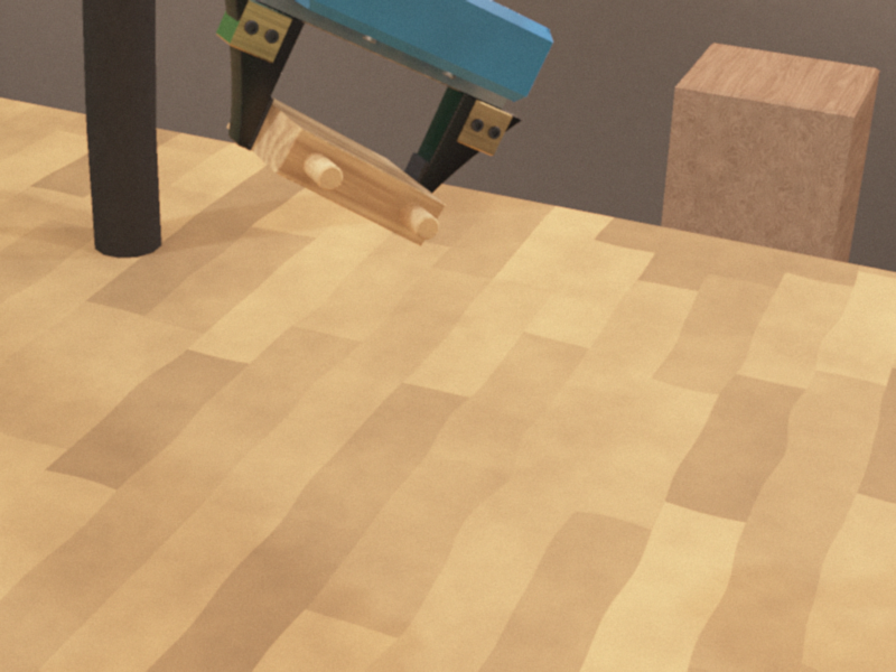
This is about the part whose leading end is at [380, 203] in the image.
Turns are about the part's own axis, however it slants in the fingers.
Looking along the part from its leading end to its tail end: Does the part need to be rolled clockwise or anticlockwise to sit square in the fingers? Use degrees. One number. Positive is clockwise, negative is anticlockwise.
-5.5

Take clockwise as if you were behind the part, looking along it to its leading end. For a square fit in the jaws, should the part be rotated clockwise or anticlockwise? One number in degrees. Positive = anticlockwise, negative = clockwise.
-5.5
